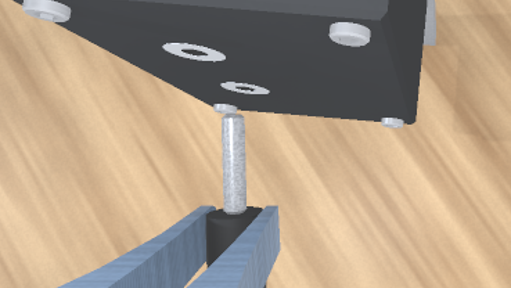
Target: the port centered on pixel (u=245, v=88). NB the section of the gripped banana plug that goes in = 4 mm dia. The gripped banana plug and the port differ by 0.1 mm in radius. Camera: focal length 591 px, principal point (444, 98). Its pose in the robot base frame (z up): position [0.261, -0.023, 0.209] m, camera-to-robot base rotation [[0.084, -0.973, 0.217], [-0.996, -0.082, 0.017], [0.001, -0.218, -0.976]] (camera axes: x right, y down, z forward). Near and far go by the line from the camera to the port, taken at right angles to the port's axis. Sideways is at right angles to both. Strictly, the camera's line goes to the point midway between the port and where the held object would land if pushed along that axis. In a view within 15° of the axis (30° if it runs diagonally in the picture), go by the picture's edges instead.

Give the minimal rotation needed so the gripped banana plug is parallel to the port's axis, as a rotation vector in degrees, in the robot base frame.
[0, 15, -5]
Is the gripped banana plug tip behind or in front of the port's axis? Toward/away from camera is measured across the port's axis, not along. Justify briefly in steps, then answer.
Tip at (232, 114), port at (245, 88)
Gap along the axis ≈ 8.6 mm
Pushed straight in, it lands at (240, 69)
Its miss has a component of 18.2 px toward the viewer
Scale that way ≈ 1.04 px/mm
Offset = 18.2 / 1.04 = 17.5 mm
So: In front
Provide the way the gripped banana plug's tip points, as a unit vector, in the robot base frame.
[0.96, 0.09, 0.26]
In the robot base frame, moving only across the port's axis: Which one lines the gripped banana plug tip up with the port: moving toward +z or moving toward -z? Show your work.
Move to the right ≈ 1.5 mm, along [0.00, -0.94, -0.35]
Move away from the viewer ≈ 17.4 mm, along [0.00, 0.35, -0.94]
z: 1.5 × -0.35 + 17.4 × -0.94 = -16.9 mm
So: -z
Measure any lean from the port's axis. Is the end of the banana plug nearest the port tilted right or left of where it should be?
left
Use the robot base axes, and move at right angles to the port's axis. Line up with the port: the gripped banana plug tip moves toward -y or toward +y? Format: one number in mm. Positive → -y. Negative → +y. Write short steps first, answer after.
Move to the right ≈ 1.5 mm, along [0.00, -0.94, -0.35]
Move away from the viewer ≈ 17.4 mm, along [0.00, 0.35, -0.94]
y: 1.5 × -0.94 + 17.4 × 0.35 = 4.7 mm
So: -4.7
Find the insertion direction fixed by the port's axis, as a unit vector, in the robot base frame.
[1.00, 0.00, 0.00]
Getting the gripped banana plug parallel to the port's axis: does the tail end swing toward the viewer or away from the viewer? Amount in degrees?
Toward, 12°
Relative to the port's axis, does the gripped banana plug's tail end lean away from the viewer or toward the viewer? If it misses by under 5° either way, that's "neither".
Away
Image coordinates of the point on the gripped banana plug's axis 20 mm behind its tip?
(235, 223)
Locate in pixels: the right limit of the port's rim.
(255, 90)
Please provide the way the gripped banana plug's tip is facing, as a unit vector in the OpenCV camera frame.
[-0.01, -1.00, -0.04]
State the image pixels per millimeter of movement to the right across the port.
4.9
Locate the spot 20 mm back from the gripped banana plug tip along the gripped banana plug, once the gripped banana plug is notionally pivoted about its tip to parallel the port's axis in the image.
(214, 226)
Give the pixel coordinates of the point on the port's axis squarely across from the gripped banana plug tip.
(239, 128)
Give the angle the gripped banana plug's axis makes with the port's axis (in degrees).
16°
